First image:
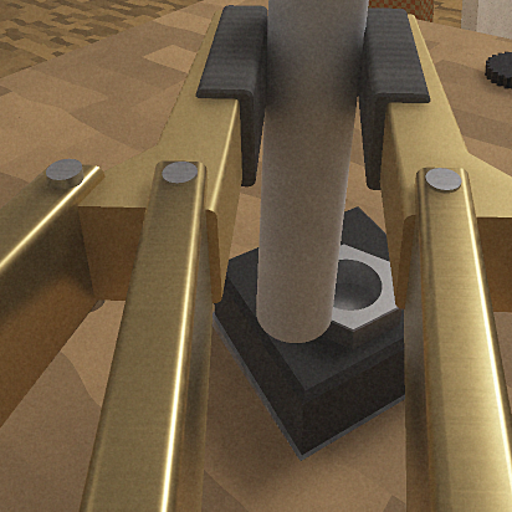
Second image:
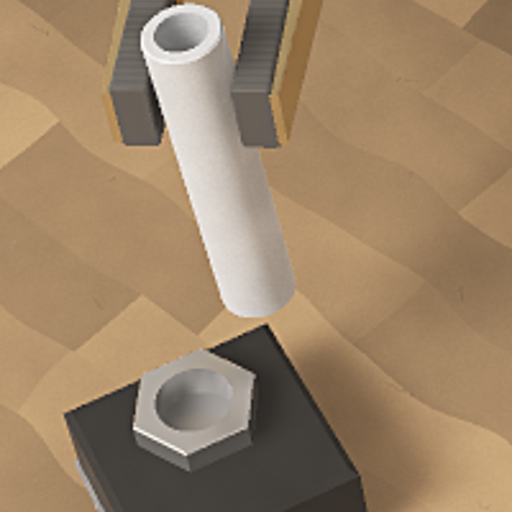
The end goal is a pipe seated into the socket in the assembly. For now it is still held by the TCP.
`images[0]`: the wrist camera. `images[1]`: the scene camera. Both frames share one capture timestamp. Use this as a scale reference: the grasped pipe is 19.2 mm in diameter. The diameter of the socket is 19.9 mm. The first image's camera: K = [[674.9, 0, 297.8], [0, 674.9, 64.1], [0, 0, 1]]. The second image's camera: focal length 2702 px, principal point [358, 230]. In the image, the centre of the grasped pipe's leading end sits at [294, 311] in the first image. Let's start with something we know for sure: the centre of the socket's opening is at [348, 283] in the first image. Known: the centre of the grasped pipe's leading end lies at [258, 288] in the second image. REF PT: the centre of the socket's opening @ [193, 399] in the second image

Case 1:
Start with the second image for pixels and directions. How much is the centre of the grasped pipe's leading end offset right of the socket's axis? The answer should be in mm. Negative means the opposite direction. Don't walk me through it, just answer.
23

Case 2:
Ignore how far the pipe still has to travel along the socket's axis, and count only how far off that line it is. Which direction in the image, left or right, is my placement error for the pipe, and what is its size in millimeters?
Right, 23 mm

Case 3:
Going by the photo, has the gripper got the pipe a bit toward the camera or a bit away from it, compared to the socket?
A bit away from the camera, 18 mm.

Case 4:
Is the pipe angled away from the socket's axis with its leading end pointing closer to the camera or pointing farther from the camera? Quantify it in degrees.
closer, 1 deg

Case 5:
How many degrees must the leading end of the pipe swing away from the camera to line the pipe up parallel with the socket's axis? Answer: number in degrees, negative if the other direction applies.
1

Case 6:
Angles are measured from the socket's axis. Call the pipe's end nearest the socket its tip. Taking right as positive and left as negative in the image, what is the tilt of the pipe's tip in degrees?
3°

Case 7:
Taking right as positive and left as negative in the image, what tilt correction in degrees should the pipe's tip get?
-3°
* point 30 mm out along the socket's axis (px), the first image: [353, 204]
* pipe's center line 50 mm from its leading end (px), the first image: [306, 150]
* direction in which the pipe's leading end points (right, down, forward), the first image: [-0.06, 0.88, 0.48]
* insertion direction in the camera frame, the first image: [-0.01, 0.88, 0.48]
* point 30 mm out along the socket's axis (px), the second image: [173, 325]
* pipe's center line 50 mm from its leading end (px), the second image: [218, 155]
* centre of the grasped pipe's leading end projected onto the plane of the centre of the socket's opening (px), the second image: [267, 325]
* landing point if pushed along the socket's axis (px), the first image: [293, 352]

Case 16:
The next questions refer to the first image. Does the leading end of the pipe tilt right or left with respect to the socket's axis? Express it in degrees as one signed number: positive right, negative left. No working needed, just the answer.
-3

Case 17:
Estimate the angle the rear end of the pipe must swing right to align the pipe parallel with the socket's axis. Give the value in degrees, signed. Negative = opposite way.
-3
